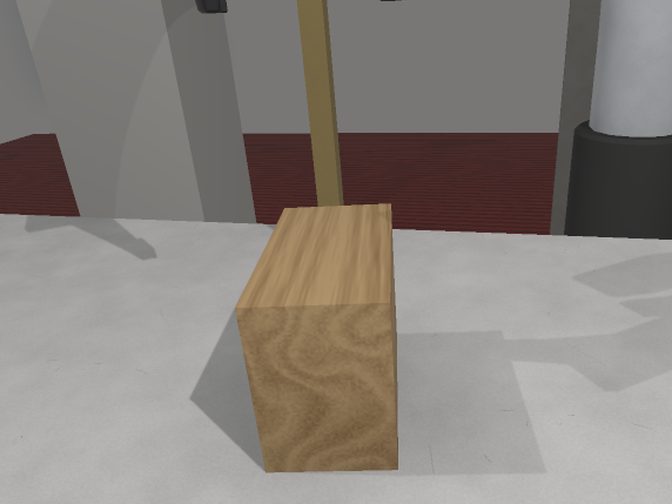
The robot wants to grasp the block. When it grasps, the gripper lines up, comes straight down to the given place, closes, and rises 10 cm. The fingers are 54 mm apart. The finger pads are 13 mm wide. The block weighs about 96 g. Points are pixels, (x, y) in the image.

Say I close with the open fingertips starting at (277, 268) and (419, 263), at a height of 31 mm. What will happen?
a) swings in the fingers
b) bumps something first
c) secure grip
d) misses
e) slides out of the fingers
c
